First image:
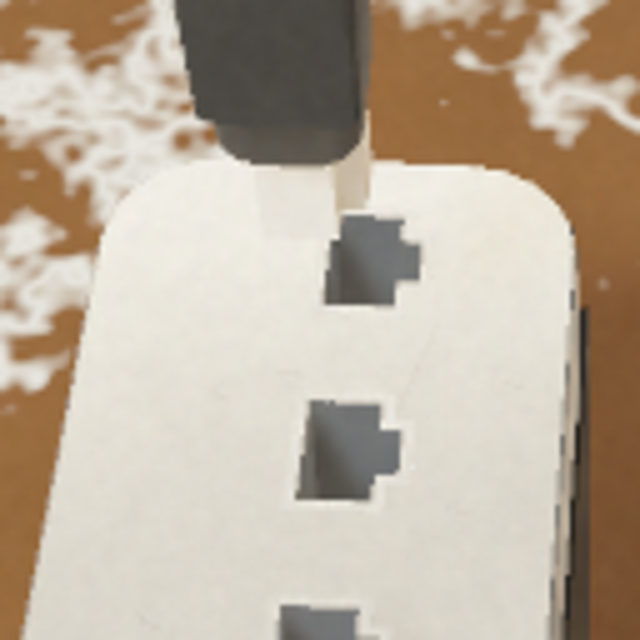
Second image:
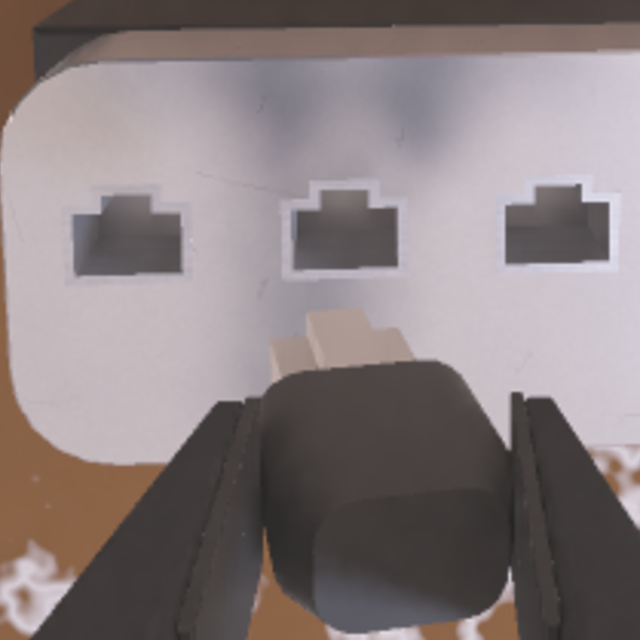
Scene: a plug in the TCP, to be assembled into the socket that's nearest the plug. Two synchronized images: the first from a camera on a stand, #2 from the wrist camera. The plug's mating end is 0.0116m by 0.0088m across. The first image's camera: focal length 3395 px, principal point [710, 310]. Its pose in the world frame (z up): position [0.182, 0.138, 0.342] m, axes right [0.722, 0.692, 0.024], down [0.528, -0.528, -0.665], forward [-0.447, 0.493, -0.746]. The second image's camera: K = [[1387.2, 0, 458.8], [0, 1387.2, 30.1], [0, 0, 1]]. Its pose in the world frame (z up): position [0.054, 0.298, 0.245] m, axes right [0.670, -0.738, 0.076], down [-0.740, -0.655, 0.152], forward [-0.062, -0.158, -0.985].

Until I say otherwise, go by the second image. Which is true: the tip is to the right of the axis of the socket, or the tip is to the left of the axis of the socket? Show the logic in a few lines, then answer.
Tip at [334, 367], socket at [345, 238]
Gap along the axis ≈ 35.8 mm
Pushed straight in, it lands at [338, 245]
Its miss has a component of 6.3 px left
Scale that way ≈ 8.69 px/mm
Offset = 6.3 / 8.69 = 0.7 mm
So: Left
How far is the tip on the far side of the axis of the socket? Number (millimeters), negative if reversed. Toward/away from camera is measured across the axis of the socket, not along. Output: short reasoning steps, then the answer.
The second image: tip at [334, 367], socket at [345, 238]
The first image: tip at [307, 185], socket at [339, 450]
Let g be the gap along the axis, d the offset away from the second image's camera, and s the offset to the right in the second image
s ≈ -0.7 mm
In the second image it looks 11.4 mm out along the axis: 0.3 g + 0.95 d + 0.01 s = 11.4
In the first image it looks 23.5 mm out along the axis: 0.64 g + 0.16 d - 0.76 s = 23.5
Solving: g = 35.7 mm, d = 0.7 mm
So: 0.7
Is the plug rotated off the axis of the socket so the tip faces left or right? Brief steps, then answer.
Tip at [334, 367]
30 mm back along its center line: [399, 527]
If it were straight, that would be at [329, 538]
The difference has a component of 70.1 px right
At about 14.53 px/mm, that's 70.1 / 14.53 = 4.8 mm
Its back end leans asin(4.8 / 30) = 9° that way, so its tip points left
So: Left
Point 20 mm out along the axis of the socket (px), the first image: [327, 311]
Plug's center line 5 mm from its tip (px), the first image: [303, 153]
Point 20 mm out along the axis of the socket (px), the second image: [344, 298]
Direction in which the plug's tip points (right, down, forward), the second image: [-0.24, -0.14, 0.96]
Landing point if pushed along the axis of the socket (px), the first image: [331, 444]
